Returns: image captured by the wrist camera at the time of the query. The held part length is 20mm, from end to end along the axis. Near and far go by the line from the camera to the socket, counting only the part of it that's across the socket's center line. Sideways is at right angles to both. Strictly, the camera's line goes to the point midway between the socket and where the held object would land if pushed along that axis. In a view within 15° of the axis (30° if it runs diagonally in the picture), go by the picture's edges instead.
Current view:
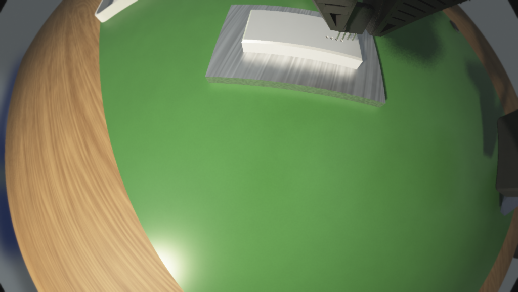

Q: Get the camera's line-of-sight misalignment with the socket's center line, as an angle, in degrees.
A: 49

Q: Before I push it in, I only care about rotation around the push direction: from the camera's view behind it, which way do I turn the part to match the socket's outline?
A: Clockwise

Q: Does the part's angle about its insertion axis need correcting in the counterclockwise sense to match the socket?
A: No.

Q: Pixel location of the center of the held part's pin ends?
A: (344, 39)

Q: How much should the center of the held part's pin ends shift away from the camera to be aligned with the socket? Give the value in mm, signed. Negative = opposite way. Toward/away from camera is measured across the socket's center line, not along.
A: 8.2

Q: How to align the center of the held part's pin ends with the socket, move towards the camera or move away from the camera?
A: Away

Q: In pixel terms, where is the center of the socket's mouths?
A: (334, 38)

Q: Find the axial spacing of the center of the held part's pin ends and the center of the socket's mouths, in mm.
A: 9.7

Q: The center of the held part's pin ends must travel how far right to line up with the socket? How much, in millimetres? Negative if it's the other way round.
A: -4.5

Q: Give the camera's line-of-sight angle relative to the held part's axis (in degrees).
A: 51

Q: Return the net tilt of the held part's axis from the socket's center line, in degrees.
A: 0

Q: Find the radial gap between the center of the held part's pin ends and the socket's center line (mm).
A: 9.3
